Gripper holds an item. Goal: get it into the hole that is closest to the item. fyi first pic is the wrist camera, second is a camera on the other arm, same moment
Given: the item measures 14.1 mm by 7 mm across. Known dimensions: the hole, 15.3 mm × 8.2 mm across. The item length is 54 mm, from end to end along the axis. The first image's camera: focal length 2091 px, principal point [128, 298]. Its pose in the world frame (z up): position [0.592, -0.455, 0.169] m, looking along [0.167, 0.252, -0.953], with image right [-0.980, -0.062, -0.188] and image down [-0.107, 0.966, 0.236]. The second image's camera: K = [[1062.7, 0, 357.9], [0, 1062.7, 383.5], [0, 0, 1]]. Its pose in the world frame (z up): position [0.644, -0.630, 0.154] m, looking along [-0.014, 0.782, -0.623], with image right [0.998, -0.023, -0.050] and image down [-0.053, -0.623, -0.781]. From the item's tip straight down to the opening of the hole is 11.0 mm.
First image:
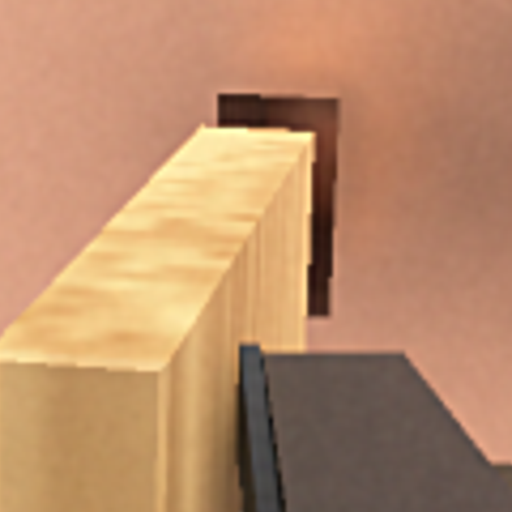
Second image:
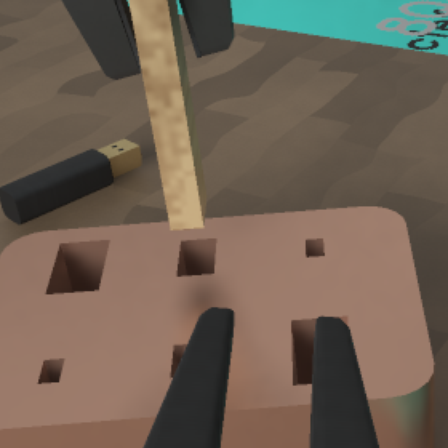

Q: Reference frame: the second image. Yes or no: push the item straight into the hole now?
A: Yes. It's lined up and straight, so guide it straight in.
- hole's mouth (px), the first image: [274, 206]
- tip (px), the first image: [254, 238]
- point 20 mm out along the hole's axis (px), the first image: [233, 272]
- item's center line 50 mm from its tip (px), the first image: [92, 500]
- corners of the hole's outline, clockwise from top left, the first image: [218, 92], [339, 98], [329, 318], [211, 310]
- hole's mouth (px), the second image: [197, 256]
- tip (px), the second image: [189, 213]
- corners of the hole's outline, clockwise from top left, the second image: [180, 240], [216, 238], [214, 273], [176, 276]
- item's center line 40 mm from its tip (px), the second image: [158, 32]
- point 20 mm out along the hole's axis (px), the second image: [183, 176]
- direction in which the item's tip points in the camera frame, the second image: [0.05, 0.78, 0.62]
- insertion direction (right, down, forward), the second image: [0.05, 0.78, 0.62]
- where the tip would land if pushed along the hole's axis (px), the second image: [196, 257]
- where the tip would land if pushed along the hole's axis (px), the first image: [275, 204]
